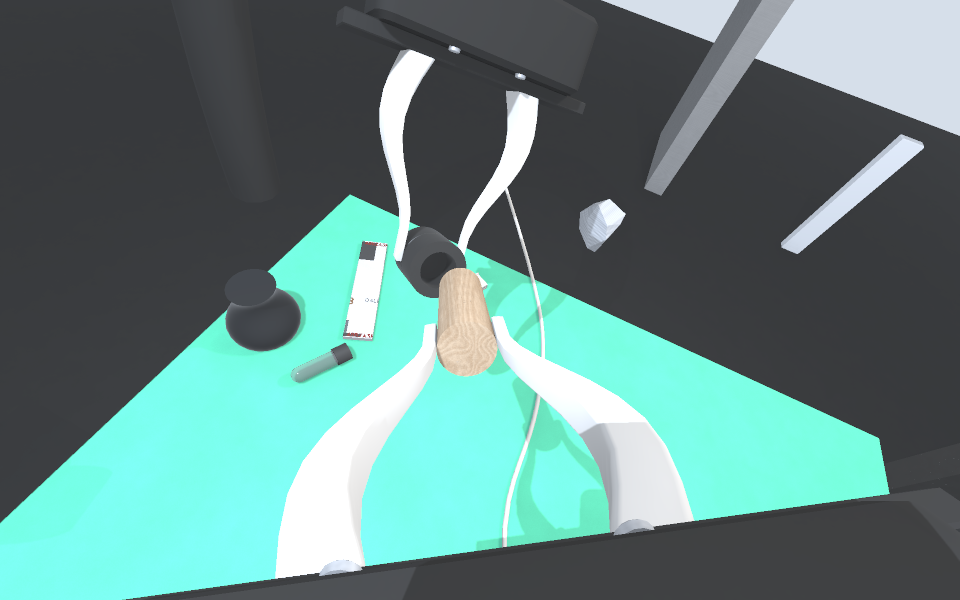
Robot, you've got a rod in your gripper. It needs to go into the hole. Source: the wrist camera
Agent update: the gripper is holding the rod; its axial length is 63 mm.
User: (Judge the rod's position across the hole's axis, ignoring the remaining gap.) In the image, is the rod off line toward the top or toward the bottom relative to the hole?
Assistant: Toward the top
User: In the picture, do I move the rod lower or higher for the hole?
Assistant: Move it lower in the picture.
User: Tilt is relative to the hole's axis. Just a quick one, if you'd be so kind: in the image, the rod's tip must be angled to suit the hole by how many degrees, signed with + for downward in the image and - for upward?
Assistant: -7°
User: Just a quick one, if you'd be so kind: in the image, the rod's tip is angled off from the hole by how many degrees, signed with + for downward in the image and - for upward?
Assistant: +7°
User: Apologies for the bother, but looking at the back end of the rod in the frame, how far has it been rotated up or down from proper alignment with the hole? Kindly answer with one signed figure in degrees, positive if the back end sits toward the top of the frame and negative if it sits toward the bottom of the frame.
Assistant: +7°
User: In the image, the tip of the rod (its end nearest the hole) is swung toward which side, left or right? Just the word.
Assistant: right
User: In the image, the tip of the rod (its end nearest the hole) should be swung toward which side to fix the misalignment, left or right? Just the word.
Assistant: left
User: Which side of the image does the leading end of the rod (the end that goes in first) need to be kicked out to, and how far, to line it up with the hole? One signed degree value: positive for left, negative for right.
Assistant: 20°
